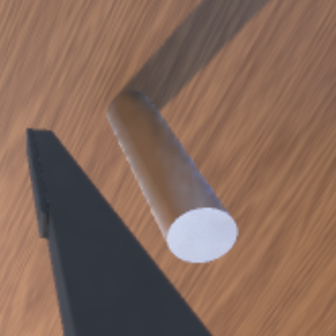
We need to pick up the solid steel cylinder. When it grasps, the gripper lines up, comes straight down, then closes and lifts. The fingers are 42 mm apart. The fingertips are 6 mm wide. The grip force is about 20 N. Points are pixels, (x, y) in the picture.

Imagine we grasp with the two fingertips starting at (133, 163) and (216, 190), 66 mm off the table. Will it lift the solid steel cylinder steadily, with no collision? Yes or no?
Yes
